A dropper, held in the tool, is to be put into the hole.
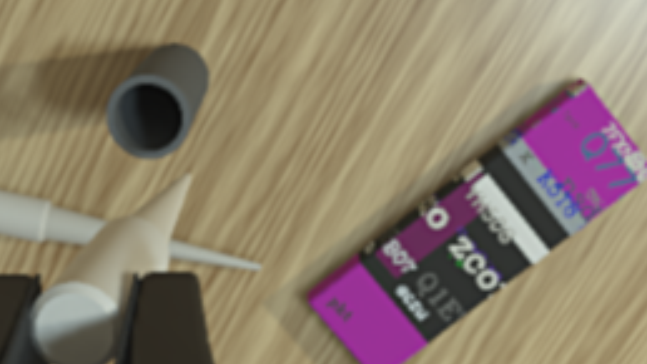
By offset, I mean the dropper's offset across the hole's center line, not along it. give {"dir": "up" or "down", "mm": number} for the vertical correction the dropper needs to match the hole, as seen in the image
{"dir": "up", "mm": 6.2}
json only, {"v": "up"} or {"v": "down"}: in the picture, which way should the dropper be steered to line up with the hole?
{"v": "up"}
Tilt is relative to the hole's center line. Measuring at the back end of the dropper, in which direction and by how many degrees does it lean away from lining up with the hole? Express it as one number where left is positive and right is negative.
+3.3°
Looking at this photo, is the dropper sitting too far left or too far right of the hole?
It's sitting too far right.
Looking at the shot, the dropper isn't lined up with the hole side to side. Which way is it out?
Right
